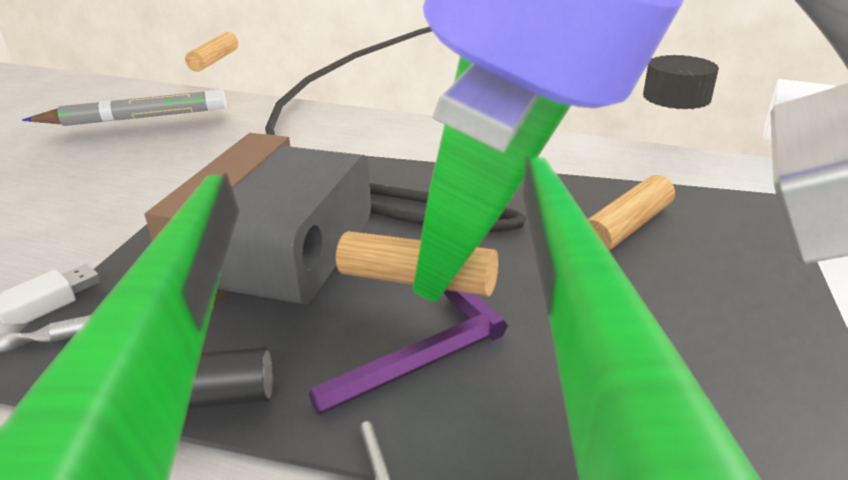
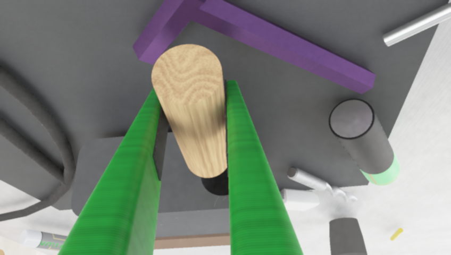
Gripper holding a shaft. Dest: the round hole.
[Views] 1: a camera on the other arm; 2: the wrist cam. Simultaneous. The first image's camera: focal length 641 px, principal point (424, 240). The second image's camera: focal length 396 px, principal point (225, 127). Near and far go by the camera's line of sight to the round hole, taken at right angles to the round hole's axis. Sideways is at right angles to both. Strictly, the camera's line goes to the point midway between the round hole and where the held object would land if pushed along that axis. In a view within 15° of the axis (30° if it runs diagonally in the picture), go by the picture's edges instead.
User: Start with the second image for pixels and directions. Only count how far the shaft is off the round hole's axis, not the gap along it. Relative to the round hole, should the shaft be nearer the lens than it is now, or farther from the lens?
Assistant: Nearer
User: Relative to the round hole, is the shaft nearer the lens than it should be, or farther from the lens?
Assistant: Farther
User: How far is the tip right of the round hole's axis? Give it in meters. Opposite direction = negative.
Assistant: -0.0027
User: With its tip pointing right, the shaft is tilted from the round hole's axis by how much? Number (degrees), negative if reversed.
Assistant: -3
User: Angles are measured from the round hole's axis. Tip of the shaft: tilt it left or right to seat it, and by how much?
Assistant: Right by 3°
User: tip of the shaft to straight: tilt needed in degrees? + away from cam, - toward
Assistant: -6°
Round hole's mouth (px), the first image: (312, 247)
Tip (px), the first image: (346, 252)
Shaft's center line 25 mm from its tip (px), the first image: (403, 260)
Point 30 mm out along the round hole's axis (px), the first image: (383, 258)
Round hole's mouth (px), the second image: (222, 174)
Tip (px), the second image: (207, 156)
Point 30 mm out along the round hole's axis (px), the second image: (210, 142)
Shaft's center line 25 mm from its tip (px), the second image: (201, 130)
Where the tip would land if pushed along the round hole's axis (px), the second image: (213, 168)
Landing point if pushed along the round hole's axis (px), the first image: (317, 248)
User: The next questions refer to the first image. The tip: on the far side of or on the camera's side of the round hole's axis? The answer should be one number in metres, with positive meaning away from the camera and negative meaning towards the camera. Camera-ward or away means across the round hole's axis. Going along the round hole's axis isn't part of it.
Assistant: 0.0048
